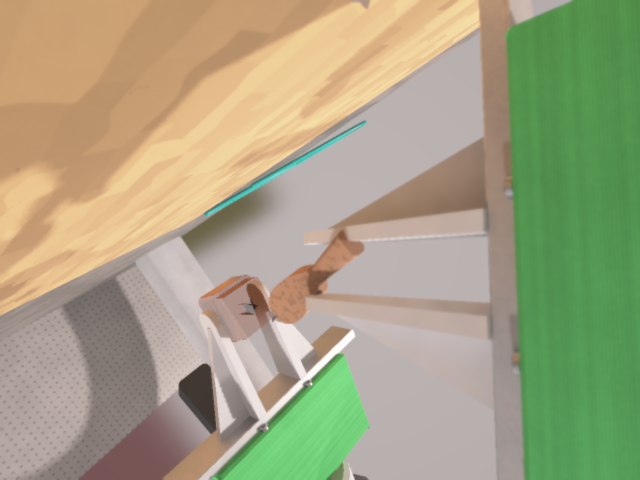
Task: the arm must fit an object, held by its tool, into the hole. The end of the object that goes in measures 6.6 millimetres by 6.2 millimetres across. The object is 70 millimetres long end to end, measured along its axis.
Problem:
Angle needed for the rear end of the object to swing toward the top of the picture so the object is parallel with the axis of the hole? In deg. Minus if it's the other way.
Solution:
-19
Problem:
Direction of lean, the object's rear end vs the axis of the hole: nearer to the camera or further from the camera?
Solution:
nearer
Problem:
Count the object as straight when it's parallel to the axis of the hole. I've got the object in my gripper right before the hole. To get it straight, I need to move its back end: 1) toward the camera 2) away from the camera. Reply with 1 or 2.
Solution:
2
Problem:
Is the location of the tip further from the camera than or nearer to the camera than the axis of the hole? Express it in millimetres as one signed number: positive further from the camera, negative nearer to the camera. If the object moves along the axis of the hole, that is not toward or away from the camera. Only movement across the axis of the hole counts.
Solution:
-3
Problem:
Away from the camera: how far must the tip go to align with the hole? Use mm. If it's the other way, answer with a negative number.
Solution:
3
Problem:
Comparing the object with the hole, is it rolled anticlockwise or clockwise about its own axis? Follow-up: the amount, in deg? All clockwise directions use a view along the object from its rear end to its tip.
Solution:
1 degree anticlockwise
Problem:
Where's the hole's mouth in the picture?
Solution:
(250, 307)
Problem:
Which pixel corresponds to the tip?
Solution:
(273, 318)
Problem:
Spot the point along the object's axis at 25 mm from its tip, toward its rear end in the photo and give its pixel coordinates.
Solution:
(294, 297)
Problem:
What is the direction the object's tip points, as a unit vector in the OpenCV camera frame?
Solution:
[-0.43, 0.47, 0.78]
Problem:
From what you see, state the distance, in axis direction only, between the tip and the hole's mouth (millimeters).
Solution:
25
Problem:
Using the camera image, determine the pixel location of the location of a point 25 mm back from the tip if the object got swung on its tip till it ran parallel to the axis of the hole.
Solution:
(310, 319)
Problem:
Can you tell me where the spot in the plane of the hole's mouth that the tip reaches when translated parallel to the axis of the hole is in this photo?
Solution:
(245, 316)
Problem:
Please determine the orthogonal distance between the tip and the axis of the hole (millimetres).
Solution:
5
